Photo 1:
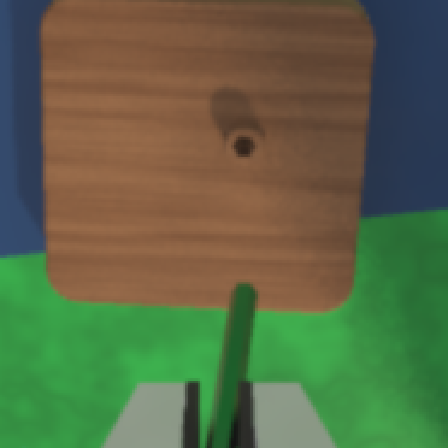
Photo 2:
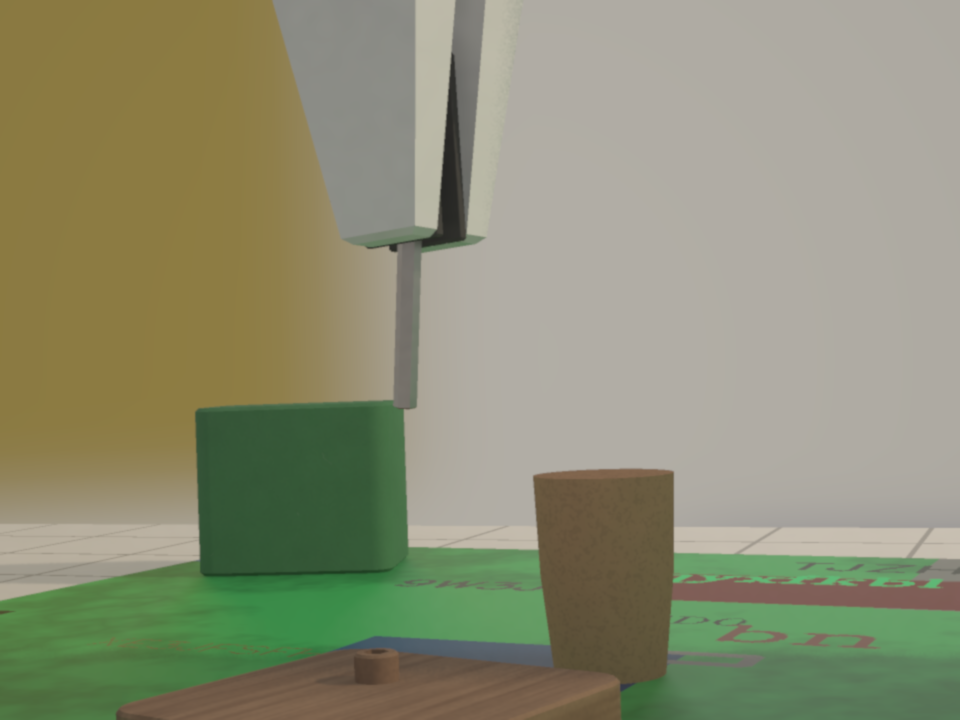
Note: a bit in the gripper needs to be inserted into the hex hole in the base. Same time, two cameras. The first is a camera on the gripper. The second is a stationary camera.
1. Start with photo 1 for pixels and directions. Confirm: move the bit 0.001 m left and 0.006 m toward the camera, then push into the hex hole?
Not yet. Tilt the bit's tail end 4° right and 8° toward the camera, pivoting on its tip. Then make that move, and push it straight in.
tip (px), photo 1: (244, 291)
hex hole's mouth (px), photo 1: (244, 146)
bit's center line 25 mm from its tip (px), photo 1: (223, 432)
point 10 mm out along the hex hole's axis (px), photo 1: (243, 171)
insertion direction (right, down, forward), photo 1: [0.03, -0.35, 0.94]
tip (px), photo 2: (405, 407)
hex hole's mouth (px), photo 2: (376, 651)
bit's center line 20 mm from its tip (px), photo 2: (409, 266)
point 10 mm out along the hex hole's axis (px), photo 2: (373, 581)
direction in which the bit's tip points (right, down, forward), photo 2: [-0.03, 0.99, 0.13]
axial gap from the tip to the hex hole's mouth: 0.035 m
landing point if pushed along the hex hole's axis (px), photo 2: (413, 654)
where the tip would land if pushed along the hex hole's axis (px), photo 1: (247, 183)

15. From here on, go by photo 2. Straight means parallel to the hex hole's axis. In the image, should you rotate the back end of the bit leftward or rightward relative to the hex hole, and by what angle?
Leftward, 3°

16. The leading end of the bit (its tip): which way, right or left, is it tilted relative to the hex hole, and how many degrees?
Left, 3°
